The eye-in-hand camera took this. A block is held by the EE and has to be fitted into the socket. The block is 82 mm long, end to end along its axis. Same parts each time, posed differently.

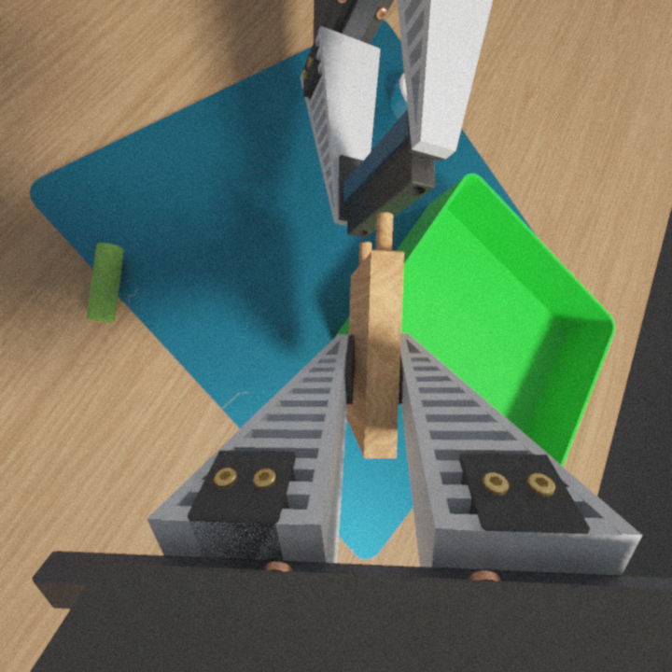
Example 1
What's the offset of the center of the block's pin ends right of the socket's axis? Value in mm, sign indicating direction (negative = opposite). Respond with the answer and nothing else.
-4.0

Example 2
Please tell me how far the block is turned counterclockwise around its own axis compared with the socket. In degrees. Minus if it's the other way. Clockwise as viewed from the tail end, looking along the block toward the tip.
18

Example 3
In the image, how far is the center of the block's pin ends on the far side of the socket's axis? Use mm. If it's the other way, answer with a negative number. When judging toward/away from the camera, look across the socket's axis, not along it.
7.1

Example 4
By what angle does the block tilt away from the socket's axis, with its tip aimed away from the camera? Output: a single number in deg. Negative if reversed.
-5

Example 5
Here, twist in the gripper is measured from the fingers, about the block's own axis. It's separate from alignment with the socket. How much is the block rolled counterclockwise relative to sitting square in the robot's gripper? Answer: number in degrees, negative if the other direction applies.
-10
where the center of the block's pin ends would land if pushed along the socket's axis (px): [373, 222]
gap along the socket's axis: 3.1 mm

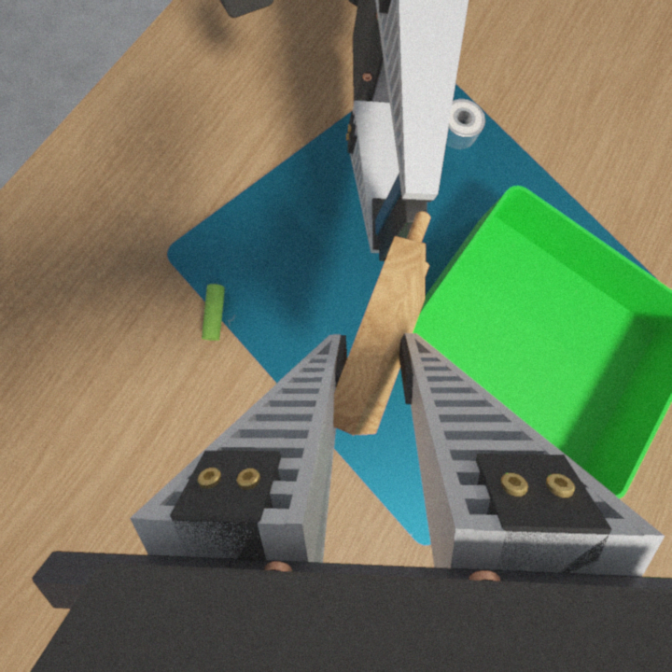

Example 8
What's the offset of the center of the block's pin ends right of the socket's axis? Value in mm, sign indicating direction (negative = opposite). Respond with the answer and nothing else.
10.4

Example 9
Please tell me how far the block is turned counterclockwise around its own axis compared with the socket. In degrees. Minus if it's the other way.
21

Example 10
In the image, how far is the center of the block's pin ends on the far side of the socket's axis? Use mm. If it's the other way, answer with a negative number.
-17.5

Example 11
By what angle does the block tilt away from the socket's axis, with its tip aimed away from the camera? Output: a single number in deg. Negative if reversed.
7

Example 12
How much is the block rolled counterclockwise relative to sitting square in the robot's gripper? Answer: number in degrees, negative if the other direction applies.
8
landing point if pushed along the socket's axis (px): [423, 227]
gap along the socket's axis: 6.4 mm

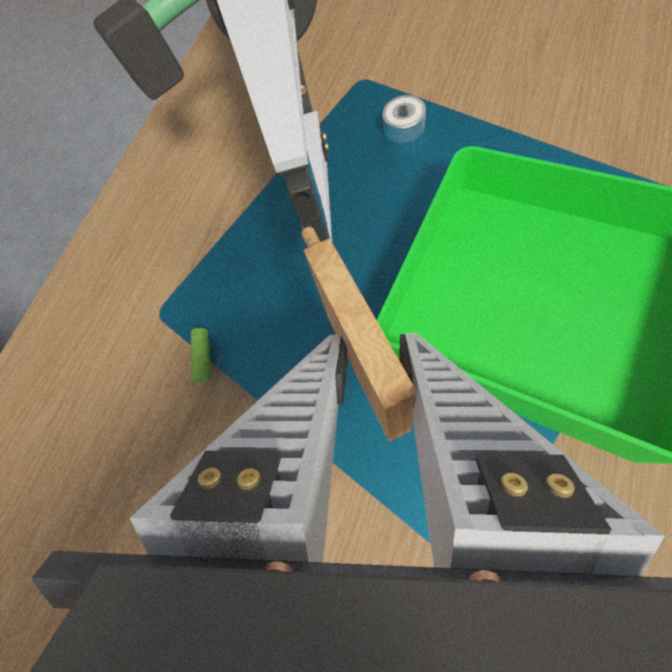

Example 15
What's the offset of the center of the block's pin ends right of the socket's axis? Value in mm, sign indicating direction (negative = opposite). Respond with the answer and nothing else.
-1.4

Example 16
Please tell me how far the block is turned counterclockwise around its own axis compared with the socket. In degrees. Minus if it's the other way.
-2

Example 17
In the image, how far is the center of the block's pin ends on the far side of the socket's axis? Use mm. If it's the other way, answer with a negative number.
5.8

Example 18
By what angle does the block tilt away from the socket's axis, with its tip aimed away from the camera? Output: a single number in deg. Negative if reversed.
11

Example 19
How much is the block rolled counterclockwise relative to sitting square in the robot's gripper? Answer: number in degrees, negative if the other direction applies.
4
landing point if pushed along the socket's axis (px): [311, 233]
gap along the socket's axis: 15.6 mm

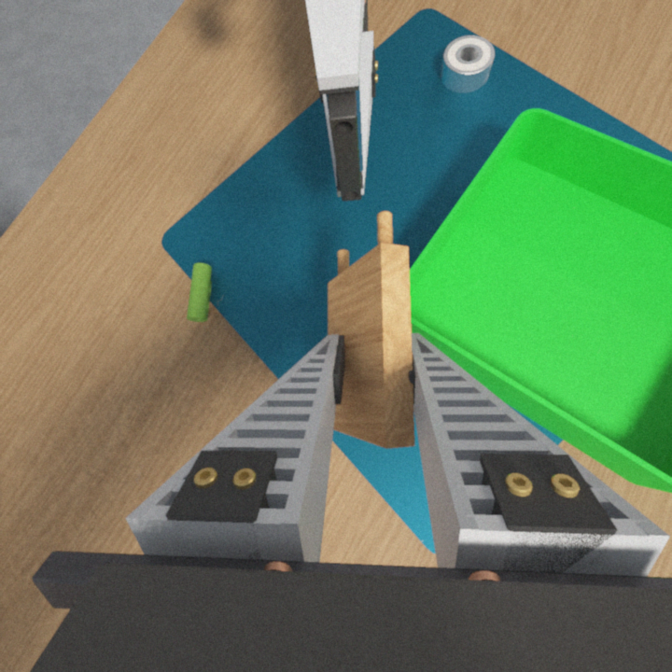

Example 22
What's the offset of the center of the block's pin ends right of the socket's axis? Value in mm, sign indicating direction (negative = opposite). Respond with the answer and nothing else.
4.2

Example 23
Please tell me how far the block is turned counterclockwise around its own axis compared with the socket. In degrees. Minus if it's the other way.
-27

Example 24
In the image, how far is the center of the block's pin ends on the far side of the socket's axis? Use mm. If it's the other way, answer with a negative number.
12.9

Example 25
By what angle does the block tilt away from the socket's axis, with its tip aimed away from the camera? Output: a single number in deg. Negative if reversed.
-4

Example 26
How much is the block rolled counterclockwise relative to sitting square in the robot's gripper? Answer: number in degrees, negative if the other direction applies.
-27
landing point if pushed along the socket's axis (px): [359, 185]
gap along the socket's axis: 23.0 mm

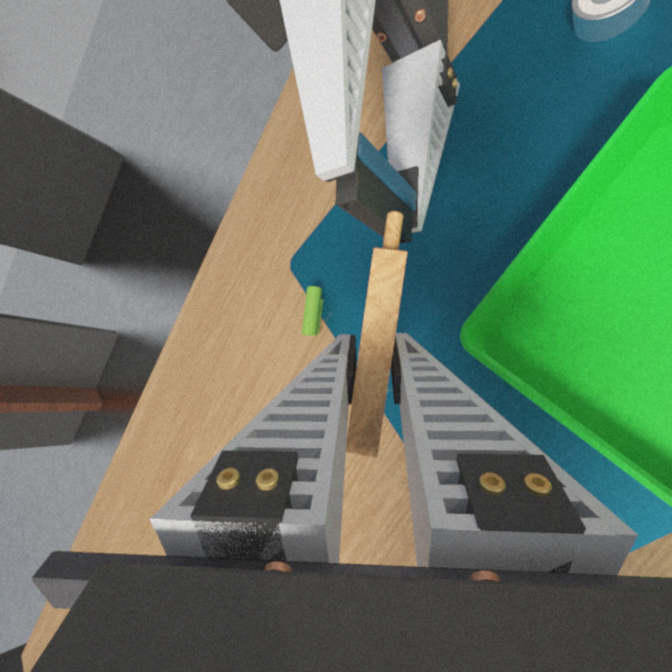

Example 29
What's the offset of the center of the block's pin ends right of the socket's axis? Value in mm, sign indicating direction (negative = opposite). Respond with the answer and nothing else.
6.0

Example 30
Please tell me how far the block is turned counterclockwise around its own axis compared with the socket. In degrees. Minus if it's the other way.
-29

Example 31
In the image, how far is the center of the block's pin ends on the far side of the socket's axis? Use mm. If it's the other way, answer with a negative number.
-3.0

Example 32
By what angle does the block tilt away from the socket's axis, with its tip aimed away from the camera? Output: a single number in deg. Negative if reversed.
-4

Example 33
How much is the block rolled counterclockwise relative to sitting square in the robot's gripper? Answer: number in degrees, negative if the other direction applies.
1
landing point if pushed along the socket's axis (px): [392, 222]
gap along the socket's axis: 3.6 mm
